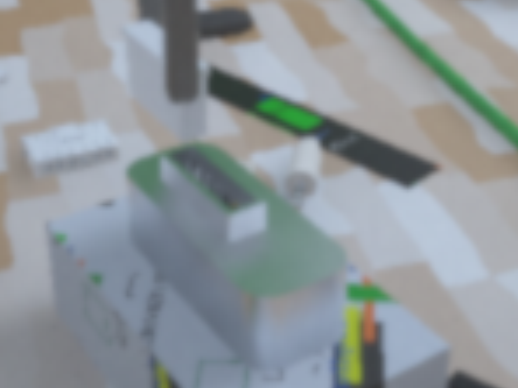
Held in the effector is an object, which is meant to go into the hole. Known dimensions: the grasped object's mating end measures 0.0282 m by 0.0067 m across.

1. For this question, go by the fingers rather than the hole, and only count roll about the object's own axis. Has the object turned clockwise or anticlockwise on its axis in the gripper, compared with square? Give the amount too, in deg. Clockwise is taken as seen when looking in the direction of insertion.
17° anticlockwise
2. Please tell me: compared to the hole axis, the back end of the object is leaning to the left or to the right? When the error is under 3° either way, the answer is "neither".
neither
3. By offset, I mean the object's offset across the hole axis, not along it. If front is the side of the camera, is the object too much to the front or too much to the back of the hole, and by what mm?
Too much to the back, 12 mm.
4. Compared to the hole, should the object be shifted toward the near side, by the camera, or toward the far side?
Toward the near side, 12 mm.
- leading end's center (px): (167, 114)
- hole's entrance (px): (211, 176)
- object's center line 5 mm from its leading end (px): (166, 95)
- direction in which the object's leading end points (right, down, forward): [0.00, 0.89, 0.46]
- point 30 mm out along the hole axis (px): (207, 58)
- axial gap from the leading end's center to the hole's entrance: 10 mm
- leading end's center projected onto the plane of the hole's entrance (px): (169, 151)
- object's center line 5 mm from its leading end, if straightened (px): (166, 95)
